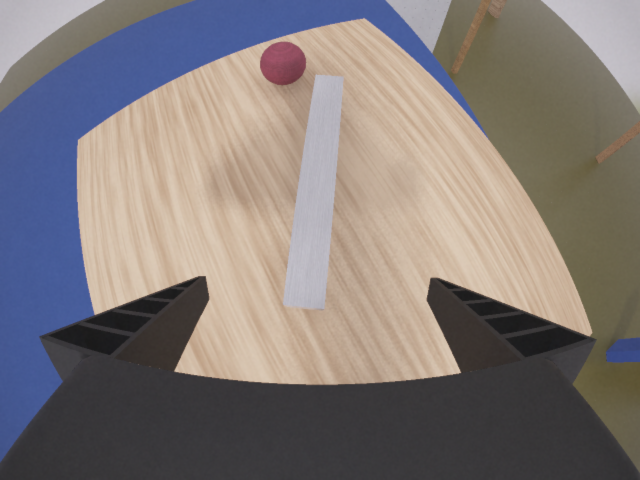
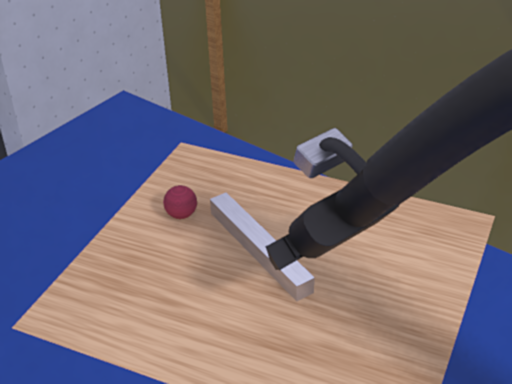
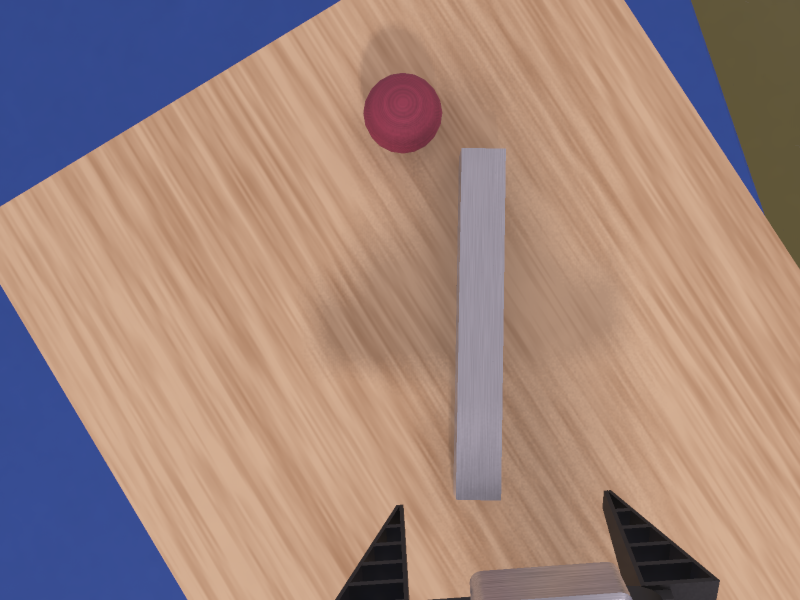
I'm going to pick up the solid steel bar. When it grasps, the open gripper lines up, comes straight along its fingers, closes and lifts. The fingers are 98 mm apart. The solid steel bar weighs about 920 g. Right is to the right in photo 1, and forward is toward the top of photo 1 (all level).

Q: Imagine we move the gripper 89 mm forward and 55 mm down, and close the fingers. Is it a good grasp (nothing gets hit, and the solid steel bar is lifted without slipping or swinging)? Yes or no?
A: Yes

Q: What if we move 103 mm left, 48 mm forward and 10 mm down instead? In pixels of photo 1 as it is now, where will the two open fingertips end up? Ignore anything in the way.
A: (87, 207) and (215, 200)

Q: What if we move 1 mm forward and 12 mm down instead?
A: (217, 288) and (419, 290)

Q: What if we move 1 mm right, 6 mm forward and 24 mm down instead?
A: (227, 282) and (413, 283)

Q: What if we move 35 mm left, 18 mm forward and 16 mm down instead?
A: (164, 255) and (346, 258)
